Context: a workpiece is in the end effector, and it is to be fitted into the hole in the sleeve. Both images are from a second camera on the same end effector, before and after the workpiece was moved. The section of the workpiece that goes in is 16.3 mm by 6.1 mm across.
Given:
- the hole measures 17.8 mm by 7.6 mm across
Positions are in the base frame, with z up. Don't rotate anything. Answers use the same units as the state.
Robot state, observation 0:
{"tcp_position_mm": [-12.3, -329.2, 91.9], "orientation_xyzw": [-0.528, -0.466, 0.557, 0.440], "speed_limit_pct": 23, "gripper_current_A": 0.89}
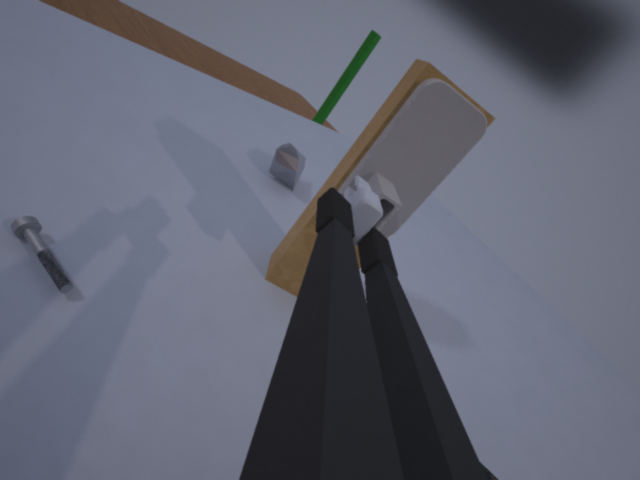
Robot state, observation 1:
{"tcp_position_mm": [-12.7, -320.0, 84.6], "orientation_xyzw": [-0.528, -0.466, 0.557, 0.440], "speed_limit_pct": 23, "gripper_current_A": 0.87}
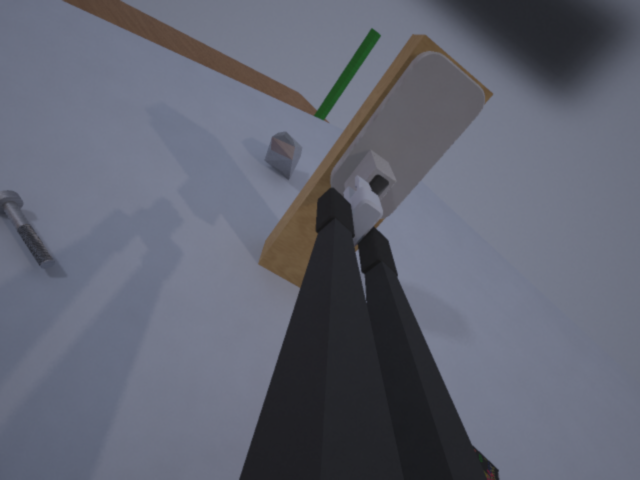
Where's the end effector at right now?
[-12.7, -320.0, 84.6]

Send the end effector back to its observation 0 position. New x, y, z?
[-12.3, -329.2, 91.9]
